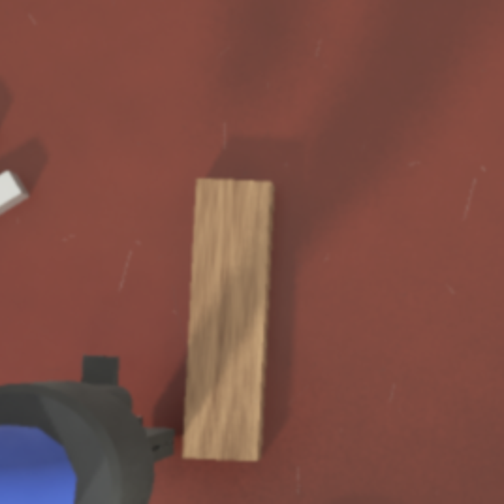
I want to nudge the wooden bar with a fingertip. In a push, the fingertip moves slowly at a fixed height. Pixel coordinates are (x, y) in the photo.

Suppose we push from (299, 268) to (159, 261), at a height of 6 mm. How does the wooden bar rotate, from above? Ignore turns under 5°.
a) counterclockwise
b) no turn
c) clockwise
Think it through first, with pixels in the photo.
In the photo, it goes mostly left.
The center of mass is at (229, 320).
The push's line passes above the center of mass.
Pushing left, above the center of mass, turns it counterclockwise.
Answer: a
